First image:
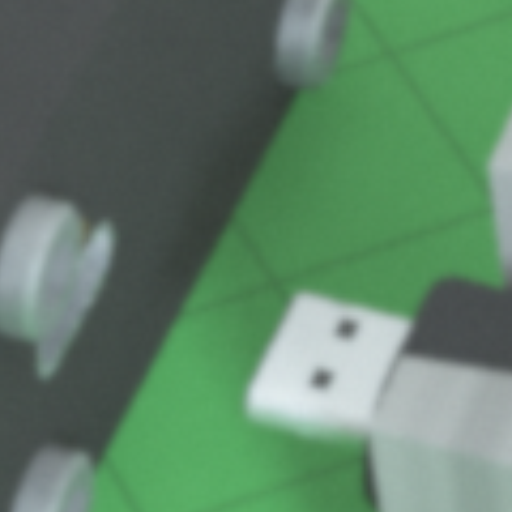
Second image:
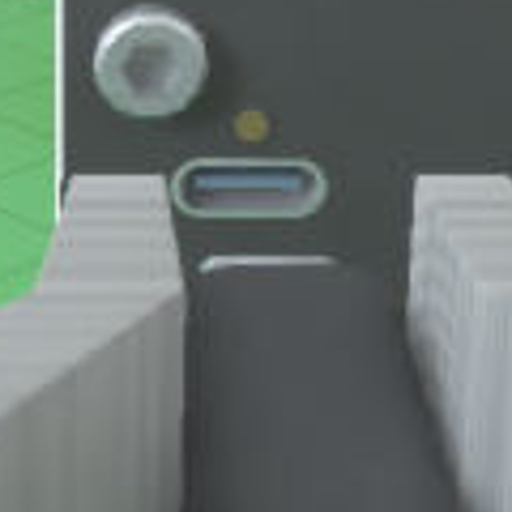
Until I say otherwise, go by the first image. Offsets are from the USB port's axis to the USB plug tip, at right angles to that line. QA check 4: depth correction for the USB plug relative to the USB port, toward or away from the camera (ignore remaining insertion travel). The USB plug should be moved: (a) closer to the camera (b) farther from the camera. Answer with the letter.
a

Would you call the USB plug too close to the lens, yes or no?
No
